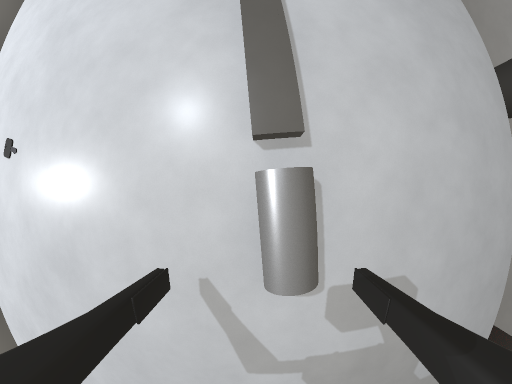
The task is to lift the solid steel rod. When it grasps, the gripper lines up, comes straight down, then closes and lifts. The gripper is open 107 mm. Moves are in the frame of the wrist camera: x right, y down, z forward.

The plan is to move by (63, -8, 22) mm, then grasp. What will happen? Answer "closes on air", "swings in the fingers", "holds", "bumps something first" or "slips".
bumps something first

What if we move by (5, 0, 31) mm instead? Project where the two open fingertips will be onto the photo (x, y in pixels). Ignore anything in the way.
(191, 263) and (342, 262)

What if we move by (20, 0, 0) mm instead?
(202, 281) and (381, 274)
